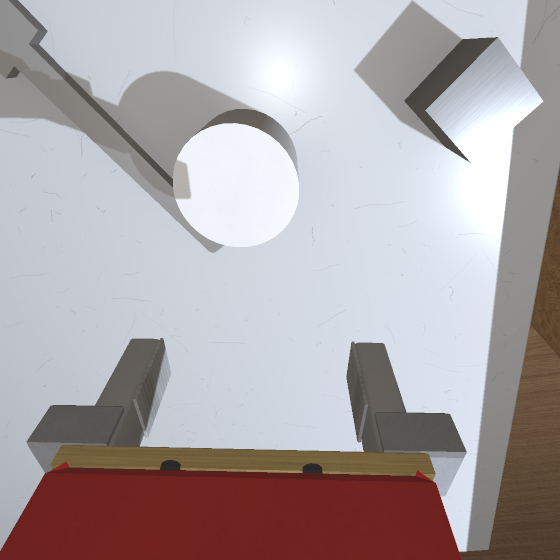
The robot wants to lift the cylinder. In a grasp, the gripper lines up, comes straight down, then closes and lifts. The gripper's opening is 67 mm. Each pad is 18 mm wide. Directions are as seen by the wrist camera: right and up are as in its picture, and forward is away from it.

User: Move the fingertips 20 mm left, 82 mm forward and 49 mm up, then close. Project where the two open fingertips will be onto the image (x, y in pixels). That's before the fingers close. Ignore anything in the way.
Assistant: (176, 246) and (288, 247)

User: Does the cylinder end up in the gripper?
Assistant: No.

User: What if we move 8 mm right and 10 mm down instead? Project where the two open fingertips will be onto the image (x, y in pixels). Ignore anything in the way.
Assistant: (190, 381) and (371, 385)
